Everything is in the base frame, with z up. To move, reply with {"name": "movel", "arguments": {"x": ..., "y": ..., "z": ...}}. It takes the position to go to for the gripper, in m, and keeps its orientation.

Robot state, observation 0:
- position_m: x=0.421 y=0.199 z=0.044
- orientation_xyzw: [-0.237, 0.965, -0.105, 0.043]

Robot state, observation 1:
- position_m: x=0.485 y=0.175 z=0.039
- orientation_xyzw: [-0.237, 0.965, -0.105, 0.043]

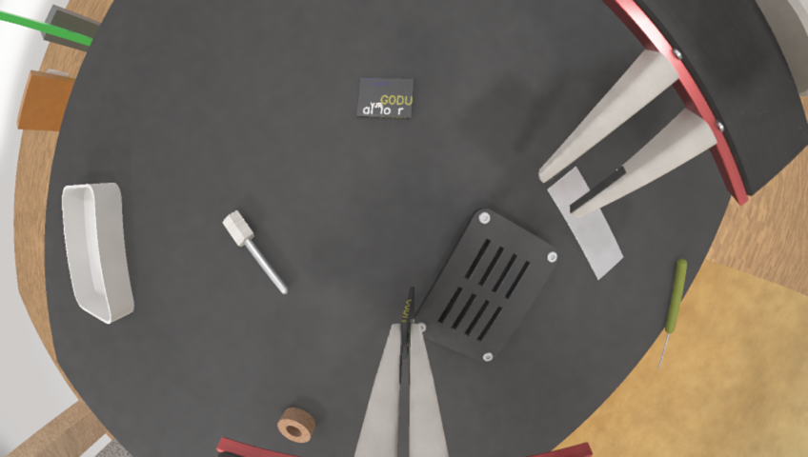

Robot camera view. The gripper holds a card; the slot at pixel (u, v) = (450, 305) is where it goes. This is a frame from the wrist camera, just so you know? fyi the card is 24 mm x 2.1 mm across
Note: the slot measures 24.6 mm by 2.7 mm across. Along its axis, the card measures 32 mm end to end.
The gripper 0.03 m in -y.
{"name": "movel", "arguments": {"x": 0.485, "y": 0.145, "z": 0.039}}
